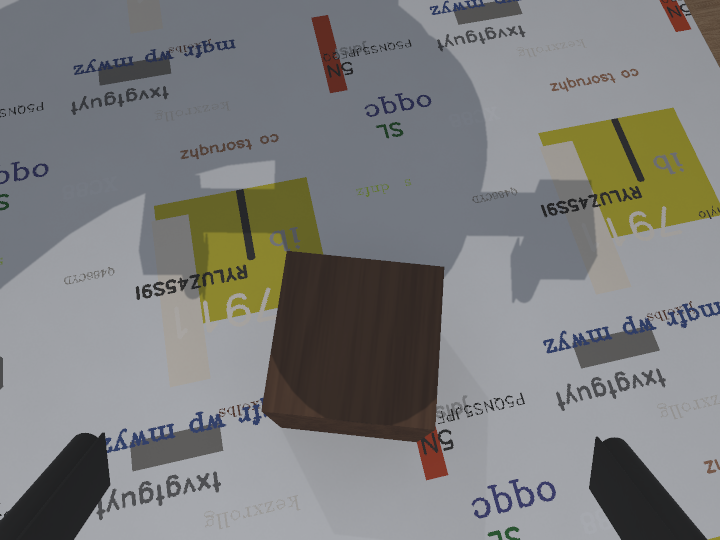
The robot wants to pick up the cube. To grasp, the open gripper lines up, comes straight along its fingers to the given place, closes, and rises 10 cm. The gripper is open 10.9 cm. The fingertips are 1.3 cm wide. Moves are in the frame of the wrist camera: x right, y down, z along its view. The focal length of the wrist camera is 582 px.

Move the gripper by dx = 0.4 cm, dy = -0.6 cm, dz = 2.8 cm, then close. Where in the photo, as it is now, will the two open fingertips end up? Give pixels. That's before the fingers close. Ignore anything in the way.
(166, 402) and (564, 406)

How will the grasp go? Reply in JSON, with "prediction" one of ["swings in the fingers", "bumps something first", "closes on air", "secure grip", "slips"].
{"prediction": "closes on air"}

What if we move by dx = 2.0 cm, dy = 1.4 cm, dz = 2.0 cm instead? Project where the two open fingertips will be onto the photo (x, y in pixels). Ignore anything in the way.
(217, 488) and (637, 491)

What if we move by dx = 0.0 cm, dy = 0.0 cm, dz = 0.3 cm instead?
(113, 454) and (586, 458)

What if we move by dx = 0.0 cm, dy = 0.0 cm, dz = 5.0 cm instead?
(177, 406) and (527, 409)
